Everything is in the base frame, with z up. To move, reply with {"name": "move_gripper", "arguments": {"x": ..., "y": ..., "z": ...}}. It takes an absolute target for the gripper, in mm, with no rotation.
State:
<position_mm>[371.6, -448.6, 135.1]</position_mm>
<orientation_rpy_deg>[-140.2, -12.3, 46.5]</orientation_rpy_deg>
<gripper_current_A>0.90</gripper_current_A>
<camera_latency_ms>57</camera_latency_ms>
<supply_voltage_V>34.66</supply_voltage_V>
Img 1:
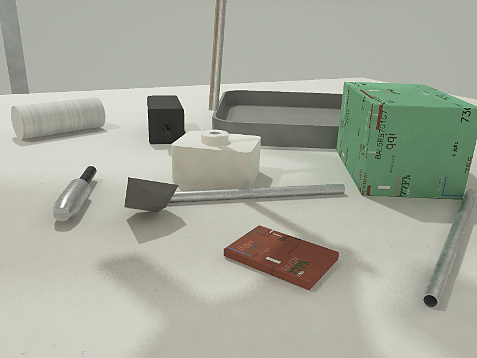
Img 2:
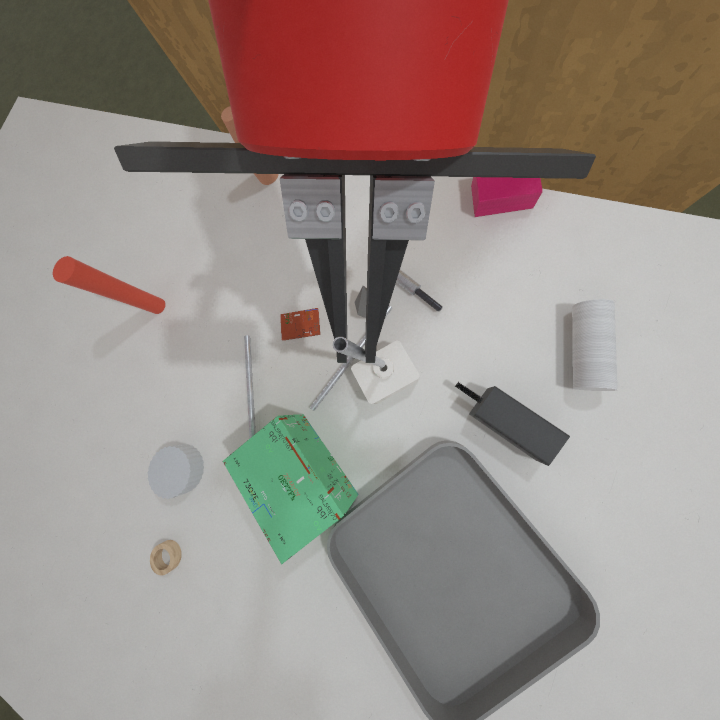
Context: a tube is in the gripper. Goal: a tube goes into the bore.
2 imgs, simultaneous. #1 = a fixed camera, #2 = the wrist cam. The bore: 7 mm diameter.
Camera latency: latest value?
57 ms
